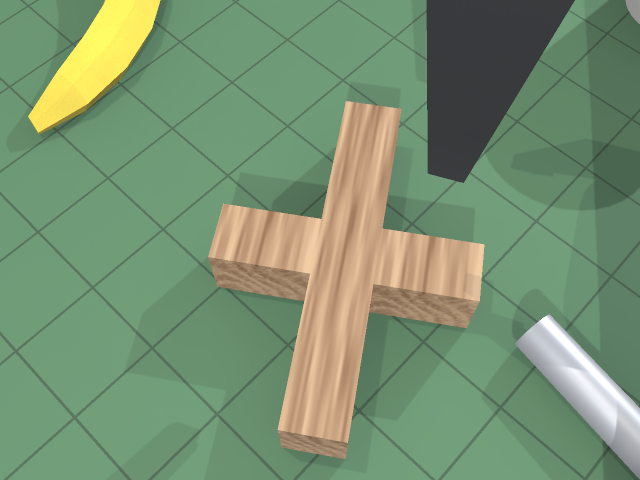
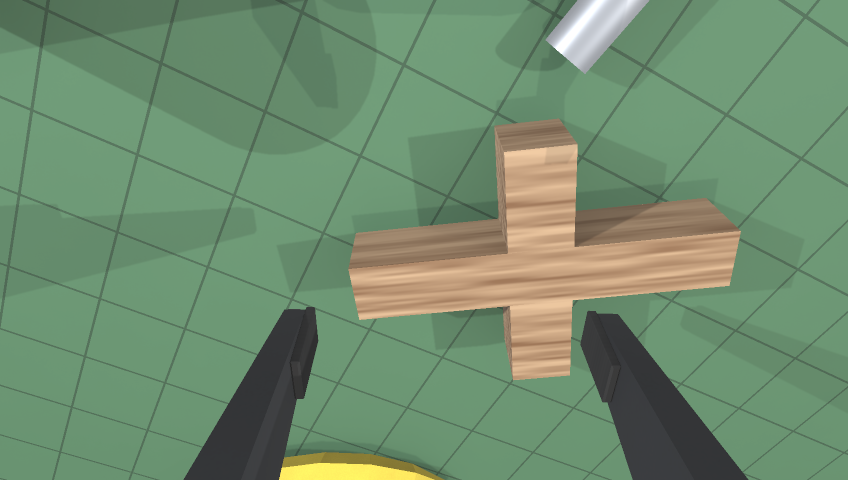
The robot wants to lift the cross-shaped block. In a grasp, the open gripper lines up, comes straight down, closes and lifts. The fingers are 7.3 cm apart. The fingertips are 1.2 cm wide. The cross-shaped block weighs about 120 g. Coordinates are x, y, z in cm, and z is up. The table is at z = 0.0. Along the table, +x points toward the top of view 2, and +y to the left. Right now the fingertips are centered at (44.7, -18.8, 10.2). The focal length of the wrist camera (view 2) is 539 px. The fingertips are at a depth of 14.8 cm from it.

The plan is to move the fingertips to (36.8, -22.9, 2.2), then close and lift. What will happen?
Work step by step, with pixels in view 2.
Open fingertips: (448, 346) and (601, 348)
Their height above the table: 2.2 cm
Way in: clear.
The fingers overlap it by 0.9 cm from their tips.
Width at the pads: 2.7 cm
Once gripped, the pads press on it head-on.
Weight: about 120 g
Center of mass: (534, 258), 4.6 cm horizontally from the middle of where it's gripped
The pads can hold that.
Answer: It's held firmly, and lifts cleanly.

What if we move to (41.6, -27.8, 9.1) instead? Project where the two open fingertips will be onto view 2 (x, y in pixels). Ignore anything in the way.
(614, 376) and (839, 379)

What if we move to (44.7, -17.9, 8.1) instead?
(299, 279) and (537, 283)

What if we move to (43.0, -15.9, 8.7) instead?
(238, 336) and (471, 339)

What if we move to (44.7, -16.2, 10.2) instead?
(222, 323) and (489, 327)

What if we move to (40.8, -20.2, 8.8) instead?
(378, 388) and (597, 391)
